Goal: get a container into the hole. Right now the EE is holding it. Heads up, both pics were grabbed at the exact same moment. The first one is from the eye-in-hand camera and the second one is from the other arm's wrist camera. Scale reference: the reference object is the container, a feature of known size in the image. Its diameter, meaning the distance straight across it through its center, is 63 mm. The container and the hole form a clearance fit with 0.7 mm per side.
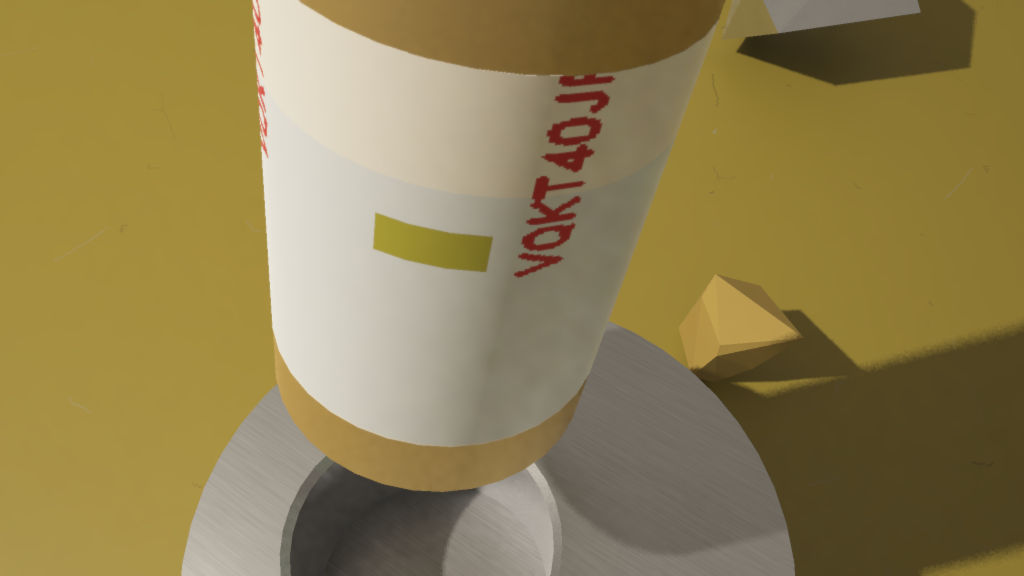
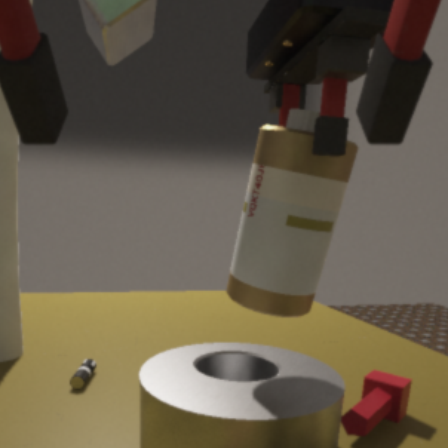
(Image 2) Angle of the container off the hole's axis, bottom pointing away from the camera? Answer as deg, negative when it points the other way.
7

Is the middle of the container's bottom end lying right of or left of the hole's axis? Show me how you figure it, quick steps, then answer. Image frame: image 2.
Bottom at [267, 301], hole at [237, 364]
Gap along the axis ≈ 50.7 mm
Pushed straight in, it lands at [263, 366]
Its miss has a component of 25.8 px right
Scale that way ≈ 1.31 px/mm
Offset = 25.8 / 1.31 = 19.7 mm
Answer: Right
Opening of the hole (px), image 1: [421, 538]
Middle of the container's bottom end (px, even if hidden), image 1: [431, 362]
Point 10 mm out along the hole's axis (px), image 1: [418, 523]
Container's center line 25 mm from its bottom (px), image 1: [443, 280]
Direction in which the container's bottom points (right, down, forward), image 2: [-0.18, 0.91, 0.38]
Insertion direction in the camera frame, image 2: [-0.04, 0.97, 0.25]
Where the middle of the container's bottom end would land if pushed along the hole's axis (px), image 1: [445, 465]

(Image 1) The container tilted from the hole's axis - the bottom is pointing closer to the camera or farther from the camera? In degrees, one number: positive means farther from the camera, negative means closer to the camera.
-5

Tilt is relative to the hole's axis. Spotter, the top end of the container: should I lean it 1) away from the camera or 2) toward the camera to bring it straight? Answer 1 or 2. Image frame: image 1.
2

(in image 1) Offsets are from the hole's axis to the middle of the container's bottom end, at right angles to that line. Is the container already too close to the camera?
No

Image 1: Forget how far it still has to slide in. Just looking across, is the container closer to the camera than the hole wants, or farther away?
farther away
